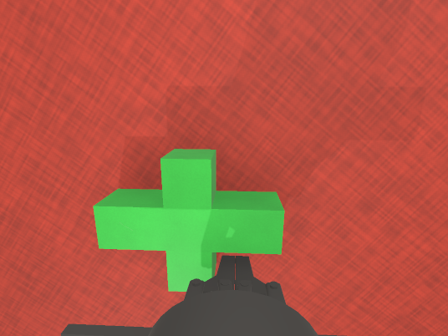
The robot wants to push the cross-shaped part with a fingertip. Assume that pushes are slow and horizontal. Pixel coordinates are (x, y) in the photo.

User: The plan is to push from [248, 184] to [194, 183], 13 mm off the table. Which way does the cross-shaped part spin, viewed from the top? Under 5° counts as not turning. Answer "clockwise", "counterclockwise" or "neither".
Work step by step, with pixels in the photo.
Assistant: In the photo, it goes mostly left.
The center of mass is at [192, 218].
The push's line passes above the center of mass.
Pushing left, above the center of mass, turns it counterclockwise.
Answer: counterclockwise
